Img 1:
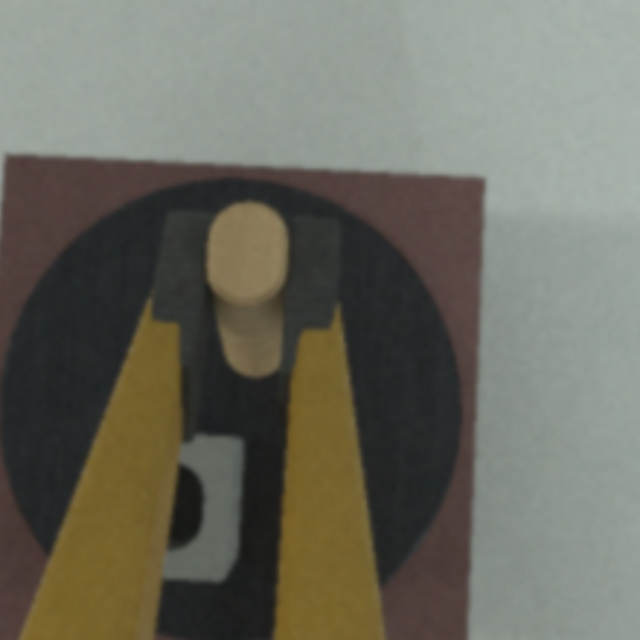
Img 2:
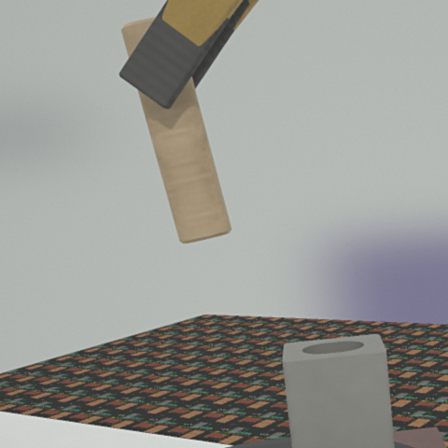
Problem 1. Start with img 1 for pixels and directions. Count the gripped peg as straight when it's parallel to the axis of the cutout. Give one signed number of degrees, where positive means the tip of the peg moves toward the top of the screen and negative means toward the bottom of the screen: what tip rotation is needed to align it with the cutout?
8

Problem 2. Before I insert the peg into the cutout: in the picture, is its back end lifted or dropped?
Lifted

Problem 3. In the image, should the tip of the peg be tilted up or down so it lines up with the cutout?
up

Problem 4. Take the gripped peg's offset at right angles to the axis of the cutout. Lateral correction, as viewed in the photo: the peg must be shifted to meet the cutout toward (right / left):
Left

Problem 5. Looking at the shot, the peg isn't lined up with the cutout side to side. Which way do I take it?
Left

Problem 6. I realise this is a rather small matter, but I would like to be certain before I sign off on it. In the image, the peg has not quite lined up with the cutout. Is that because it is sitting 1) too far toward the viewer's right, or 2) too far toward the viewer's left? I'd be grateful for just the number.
1

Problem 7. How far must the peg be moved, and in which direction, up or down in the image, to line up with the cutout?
27.0 mm down
